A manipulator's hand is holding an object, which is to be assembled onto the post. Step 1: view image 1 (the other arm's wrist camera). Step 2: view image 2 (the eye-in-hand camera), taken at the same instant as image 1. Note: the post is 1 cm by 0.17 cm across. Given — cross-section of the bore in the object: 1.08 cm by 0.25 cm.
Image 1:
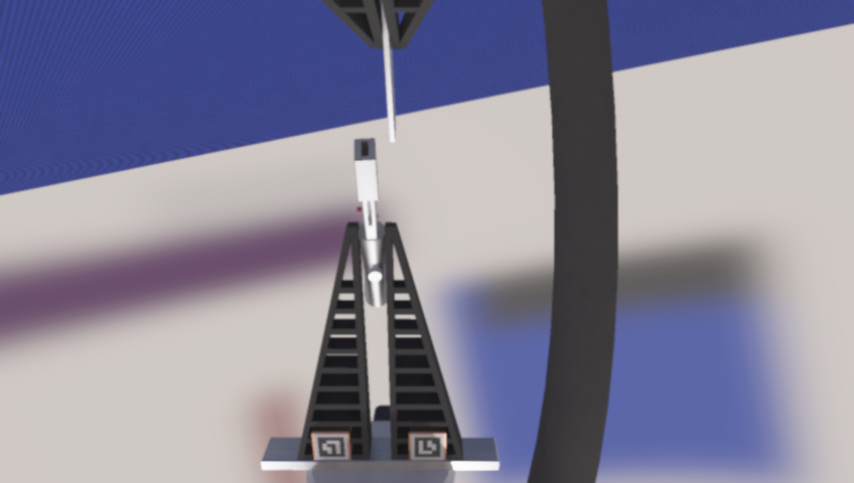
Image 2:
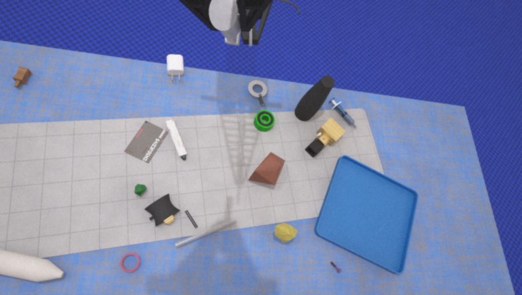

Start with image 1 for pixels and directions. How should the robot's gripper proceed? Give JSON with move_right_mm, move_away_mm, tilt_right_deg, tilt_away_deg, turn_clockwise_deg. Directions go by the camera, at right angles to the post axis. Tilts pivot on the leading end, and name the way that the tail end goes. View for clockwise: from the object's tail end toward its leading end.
{"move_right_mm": 10.0, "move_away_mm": 2.6, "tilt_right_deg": 1, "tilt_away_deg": 7, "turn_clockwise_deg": -6}
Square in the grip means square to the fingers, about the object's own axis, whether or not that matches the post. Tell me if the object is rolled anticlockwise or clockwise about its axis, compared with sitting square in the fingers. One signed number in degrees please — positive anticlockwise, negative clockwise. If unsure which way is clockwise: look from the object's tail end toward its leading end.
-6
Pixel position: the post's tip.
(392, 134)
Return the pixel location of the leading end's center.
(364, 148)
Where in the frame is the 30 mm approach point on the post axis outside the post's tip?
(396, 199)
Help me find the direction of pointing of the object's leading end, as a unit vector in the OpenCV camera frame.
[0.00, -0.78, -0.63]
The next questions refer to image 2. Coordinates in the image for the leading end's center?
(234, 31)
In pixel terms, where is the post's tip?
(250, 38)
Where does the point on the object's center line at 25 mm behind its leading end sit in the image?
(231, 26)
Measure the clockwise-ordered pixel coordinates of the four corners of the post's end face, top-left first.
(249, 29), (251, 29), (251, 46), (249, 46)
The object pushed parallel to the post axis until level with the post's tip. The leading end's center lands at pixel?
(234, 31)
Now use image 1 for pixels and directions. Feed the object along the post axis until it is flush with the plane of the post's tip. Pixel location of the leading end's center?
(363, 140)
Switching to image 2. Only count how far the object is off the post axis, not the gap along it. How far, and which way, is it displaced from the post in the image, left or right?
9.6 mm left
